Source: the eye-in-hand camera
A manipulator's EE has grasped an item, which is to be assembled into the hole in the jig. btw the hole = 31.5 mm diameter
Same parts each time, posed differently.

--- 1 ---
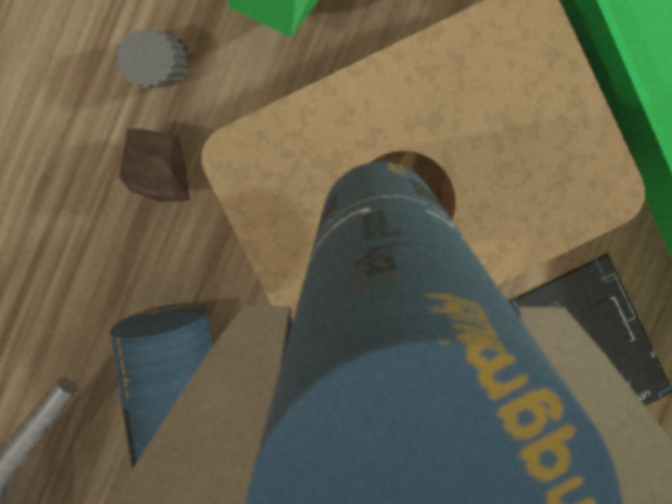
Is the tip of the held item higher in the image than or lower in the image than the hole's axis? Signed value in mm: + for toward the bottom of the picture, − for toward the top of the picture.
0
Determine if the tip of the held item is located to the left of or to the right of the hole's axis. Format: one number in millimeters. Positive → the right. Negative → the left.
-8
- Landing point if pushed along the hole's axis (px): [376, 202]

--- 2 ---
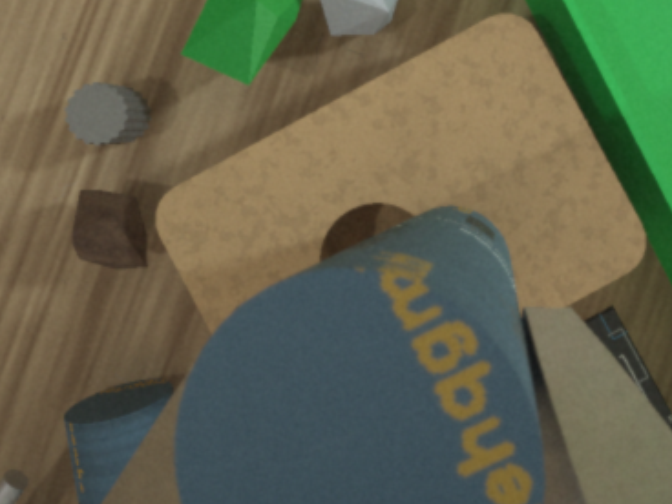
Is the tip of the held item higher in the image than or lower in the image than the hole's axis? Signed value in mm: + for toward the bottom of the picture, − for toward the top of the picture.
-1
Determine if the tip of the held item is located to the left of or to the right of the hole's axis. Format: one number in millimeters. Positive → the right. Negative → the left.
19
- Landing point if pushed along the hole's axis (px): [448, 259]

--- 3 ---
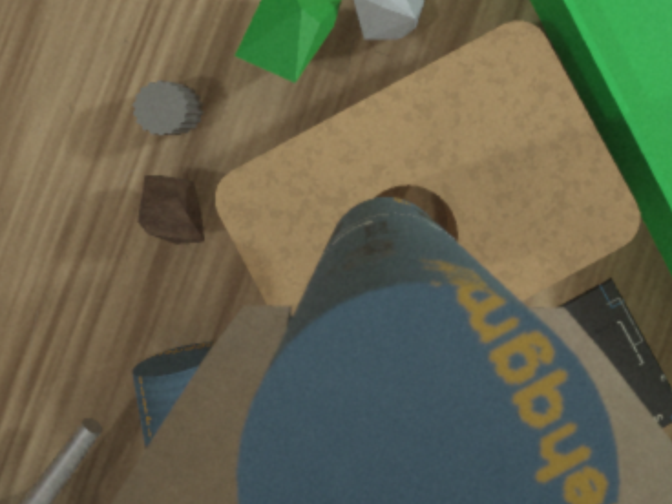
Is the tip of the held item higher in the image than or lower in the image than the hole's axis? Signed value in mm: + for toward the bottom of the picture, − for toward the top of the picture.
0
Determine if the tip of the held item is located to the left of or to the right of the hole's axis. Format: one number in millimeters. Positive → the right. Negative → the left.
-8
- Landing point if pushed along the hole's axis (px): [383, 234]

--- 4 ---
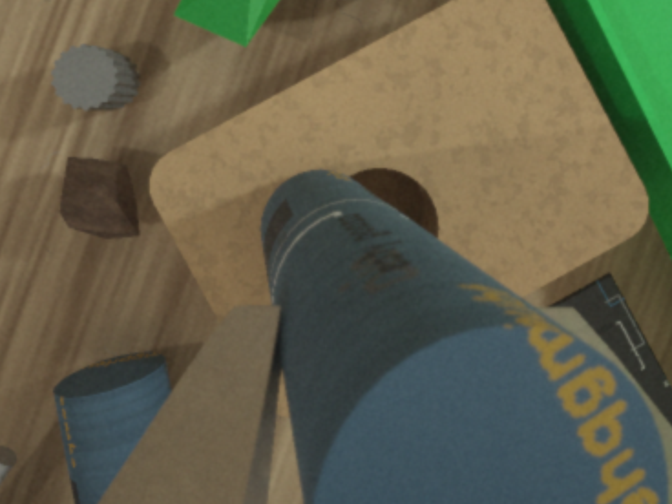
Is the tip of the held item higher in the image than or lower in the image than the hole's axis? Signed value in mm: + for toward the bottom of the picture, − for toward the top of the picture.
0
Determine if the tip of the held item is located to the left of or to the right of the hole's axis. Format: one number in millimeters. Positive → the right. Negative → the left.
-16
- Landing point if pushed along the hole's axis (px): [319, 226]

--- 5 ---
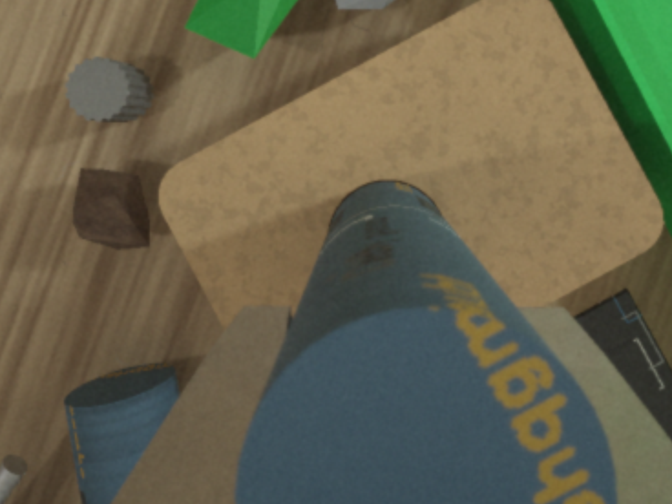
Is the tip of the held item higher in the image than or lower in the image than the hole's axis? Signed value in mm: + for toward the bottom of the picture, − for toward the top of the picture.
0
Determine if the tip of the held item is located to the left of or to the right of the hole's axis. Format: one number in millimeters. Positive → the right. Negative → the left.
0
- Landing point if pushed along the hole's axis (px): [387, 239]

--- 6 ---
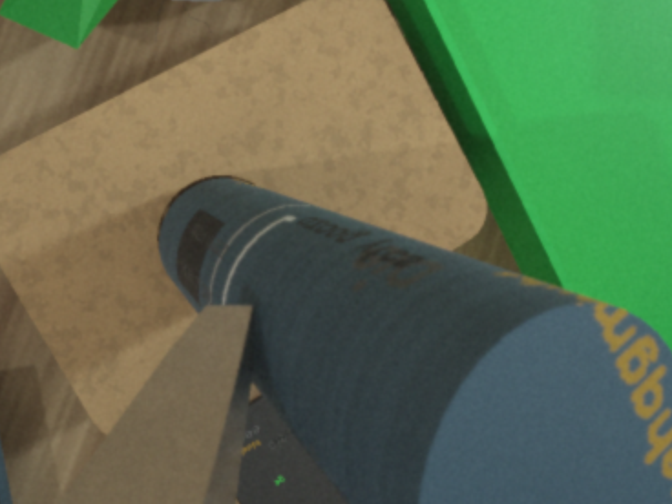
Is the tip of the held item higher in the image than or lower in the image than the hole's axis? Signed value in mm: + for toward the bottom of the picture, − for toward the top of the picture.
0
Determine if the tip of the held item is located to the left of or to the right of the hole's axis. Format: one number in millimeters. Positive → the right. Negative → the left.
0
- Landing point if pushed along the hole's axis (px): [221, 235]

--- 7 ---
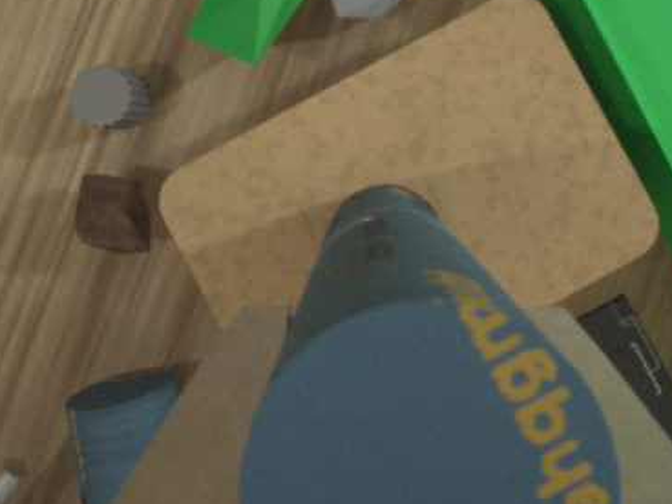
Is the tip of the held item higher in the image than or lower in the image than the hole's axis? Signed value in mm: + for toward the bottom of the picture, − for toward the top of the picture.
0
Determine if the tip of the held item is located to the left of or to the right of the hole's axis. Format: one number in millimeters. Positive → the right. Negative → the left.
0
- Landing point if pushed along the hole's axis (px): [384, 242]

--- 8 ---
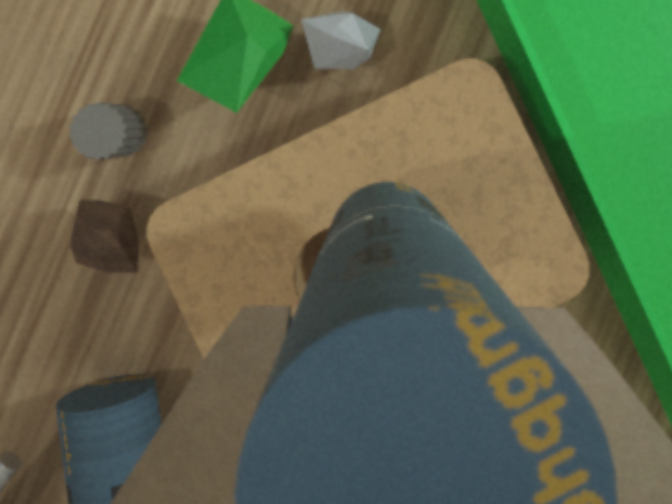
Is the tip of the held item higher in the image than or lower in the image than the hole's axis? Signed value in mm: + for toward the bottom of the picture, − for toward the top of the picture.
-15
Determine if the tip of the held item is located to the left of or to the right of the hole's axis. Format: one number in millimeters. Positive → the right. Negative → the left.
12
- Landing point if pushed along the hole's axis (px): [385, 225]
